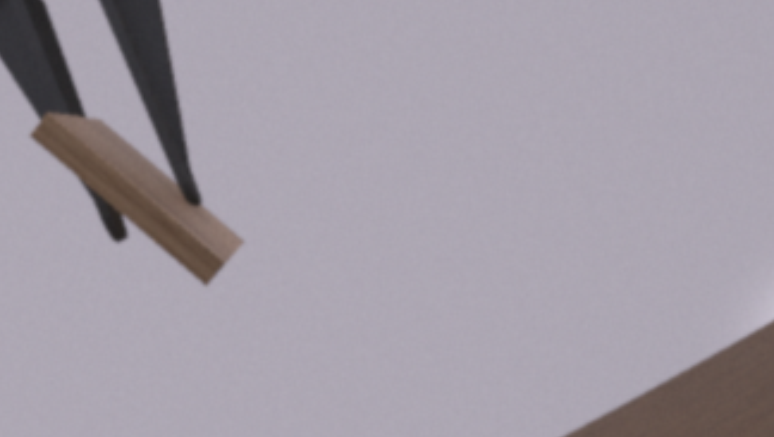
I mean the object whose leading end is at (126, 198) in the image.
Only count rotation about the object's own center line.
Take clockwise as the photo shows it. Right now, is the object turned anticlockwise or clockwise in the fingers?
Anticlockwise
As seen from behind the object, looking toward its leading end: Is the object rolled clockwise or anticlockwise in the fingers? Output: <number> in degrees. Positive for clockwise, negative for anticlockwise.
25.0
